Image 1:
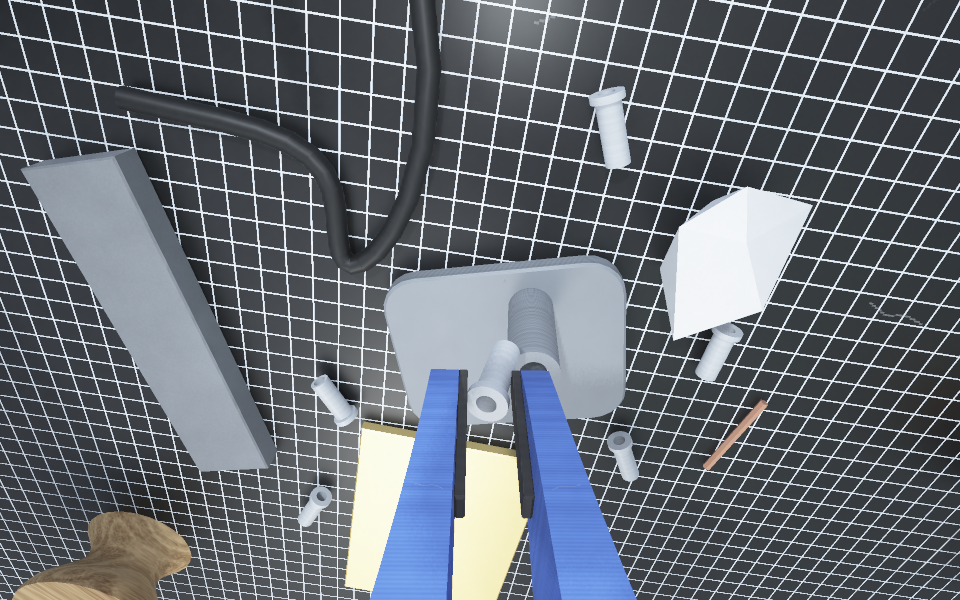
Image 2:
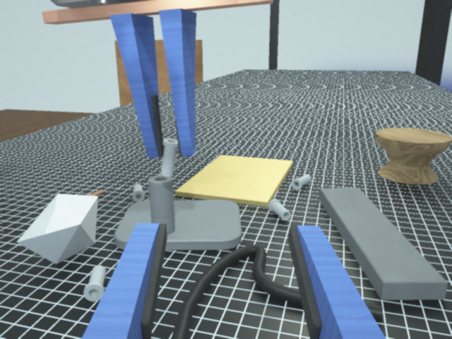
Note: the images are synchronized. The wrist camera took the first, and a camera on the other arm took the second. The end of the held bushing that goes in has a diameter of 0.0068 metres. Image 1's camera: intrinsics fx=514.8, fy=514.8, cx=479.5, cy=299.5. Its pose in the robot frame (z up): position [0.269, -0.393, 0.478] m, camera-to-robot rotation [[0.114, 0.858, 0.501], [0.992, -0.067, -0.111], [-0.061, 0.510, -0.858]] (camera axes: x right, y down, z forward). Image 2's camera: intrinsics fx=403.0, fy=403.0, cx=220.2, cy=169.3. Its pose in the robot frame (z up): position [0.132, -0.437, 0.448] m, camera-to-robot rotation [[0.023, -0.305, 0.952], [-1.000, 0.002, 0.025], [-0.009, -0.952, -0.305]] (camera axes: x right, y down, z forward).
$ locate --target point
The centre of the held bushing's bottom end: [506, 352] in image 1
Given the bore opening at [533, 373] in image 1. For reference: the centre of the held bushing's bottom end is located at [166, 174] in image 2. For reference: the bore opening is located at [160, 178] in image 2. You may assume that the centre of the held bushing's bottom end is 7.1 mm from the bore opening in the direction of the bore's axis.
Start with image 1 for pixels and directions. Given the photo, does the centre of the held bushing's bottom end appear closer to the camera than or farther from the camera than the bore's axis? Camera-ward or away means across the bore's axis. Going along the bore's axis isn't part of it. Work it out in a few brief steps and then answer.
Image 1: tip at [506, 352], bore at [533, 373]
Image 2: tip at [166, 174], bore at [160, 178]
Let g be the gap along the axis, d the offset away from image 1's camera, and s the offset to the right in image 1
s ≈ -6.8 mm
In image 1 it looks -5.3 mm out along the axis: 0.63 g + 0.78 d + 0.03 s = -5.3
In image 2 it looks 2.4 mm out along the axis: 0.95 g + 0.31 d + 0.08 s = 2.4
Solving: g = 7.1 mm, d = -12.3 mm
Answer: Closer
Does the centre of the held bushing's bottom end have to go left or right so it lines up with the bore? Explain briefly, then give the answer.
Tip at [506, 352], bore at [533, 373]
Gap along the axis ≈ 7.1 mm
Pushed straight in, it lands at [506, 335]
Its miss has a component of 26.6 px left
Scale that way ≈ 3.92 px/mm
Offset = 26.6 / 3.92 = 6.8 mm
Answer: Right
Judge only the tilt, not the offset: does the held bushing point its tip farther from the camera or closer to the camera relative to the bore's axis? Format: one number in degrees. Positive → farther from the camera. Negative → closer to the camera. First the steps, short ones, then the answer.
Tip at [506, 352]
10 mm back along its center line: [496, 377]
If it were straight, that would be at [505, 378]
The difference has a component of 0.8 px closer to the camera
At about 3.53 px/mm, that's 0.8 / 3.53 = 0.2 mm
Its tail end leans asin(0.2 / 10) = 1° that way, so its tip points farther from the camera
Answer: 1
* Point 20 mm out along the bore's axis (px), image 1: [535, 429]
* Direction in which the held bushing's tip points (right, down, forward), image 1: [0.26, -0.48, 0.84]
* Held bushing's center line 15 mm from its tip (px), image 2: [170, 148]
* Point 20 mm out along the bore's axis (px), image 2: [158, 145]
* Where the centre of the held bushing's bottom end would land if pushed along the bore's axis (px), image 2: [167, 186]
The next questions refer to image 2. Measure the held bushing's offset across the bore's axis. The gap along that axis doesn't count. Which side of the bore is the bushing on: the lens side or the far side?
the lens side
